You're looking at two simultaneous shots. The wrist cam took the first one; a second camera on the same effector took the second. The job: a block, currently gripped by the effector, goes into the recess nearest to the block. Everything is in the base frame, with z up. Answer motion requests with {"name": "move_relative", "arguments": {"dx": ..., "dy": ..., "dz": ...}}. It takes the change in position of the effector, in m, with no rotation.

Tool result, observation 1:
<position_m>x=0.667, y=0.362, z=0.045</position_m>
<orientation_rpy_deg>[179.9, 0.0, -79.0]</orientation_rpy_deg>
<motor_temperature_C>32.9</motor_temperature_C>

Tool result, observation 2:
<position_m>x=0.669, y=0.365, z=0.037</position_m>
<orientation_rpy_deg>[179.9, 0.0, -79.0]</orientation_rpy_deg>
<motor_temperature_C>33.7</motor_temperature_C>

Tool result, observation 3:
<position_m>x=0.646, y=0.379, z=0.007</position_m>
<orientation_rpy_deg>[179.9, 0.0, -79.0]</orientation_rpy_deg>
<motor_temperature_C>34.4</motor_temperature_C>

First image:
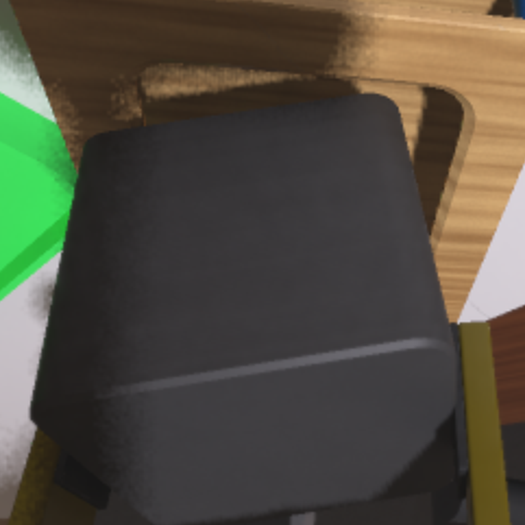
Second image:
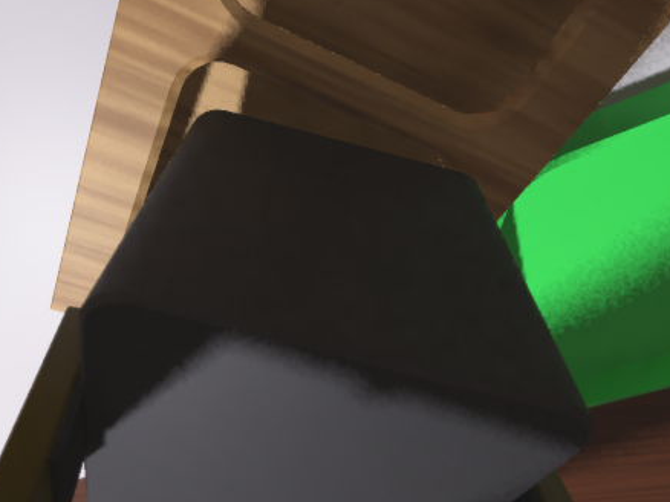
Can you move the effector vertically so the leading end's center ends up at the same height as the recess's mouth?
{"name": "move_relative", "arguments": {"dx": 0.000, "dy": 0.000, "dz": -0.007}}
